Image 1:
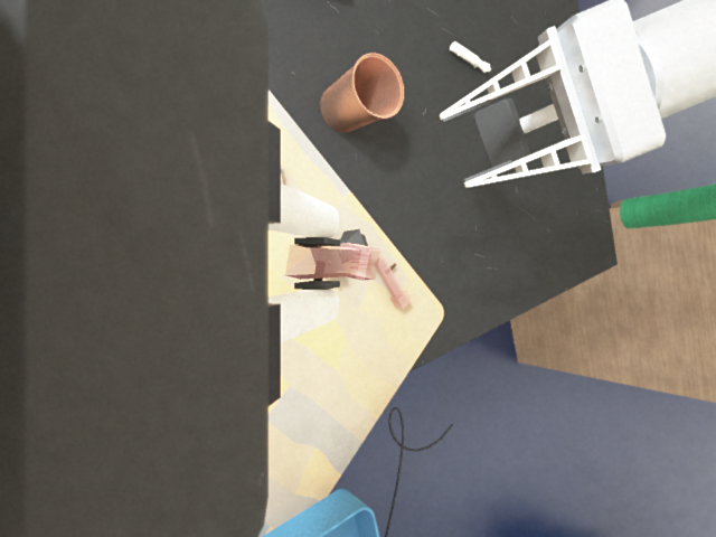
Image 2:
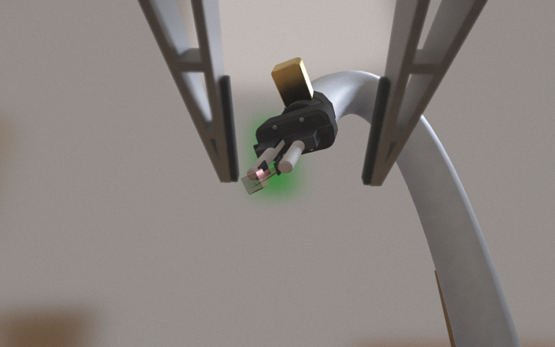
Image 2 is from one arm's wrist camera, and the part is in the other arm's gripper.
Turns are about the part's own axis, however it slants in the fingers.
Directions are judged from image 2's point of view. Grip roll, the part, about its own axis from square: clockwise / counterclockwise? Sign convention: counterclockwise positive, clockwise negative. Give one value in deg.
12
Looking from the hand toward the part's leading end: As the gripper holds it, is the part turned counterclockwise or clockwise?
Clockwise
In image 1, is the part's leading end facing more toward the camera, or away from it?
Away
